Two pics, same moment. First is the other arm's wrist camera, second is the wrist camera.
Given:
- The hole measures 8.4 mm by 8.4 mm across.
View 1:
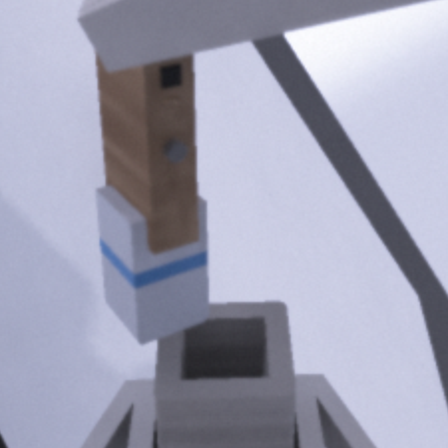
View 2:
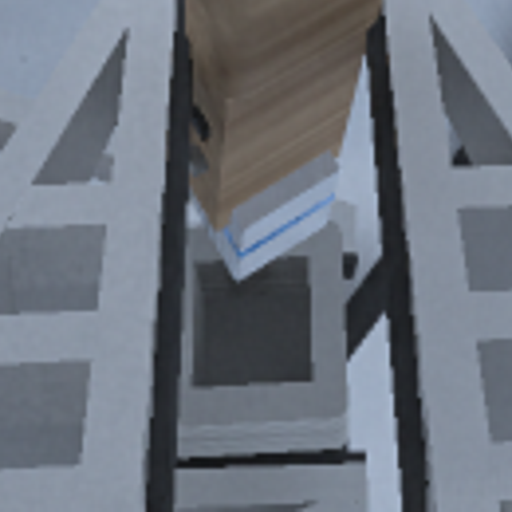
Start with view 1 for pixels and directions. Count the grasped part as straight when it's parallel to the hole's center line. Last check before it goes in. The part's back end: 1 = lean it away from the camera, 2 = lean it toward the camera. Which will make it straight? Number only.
2
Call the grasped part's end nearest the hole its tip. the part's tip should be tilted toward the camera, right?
no
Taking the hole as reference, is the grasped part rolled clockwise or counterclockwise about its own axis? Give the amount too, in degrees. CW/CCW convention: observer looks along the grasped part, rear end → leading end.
30° counterclockwise
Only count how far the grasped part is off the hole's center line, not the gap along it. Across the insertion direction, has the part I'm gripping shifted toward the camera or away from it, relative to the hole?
It has shifted away from the camera.
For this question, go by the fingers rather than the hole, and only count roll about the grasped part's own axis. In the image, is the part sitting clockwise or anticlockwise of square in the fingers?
anticlockwise
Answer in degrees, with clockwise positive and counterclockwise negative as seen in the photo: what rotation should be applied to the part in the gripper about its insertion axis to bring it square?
+30°
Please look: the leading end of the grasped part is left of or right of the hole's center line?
Left
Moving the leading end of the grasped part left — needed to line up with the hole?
No
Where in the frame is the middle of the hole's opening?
(224, 347)
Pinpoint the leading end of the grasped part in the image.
(157, 315)
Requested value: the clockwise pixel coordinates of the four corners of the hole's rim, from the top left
(183, 319), (264, 317), (269, 377), (180, 380)
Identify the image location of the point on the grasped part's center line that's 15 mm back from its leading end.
(149, 176)
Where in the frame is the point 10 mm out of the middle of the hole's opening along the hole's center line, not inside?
(223, 267)
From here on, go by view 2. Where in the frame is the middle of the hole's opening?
(251, 320)
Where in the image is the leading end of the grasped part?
(255, 210)
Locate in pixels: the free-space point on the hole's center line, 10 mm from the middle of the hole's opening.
(244, 282)
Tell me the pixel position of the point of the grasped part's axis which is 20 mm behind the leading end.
(269, 113)
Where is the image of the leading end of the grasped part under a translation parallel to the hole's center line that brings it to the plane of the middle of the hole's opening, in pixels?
(257, 227)
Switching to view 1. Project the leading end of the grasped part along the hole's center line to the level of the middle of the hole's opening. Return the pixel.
(159, 345)
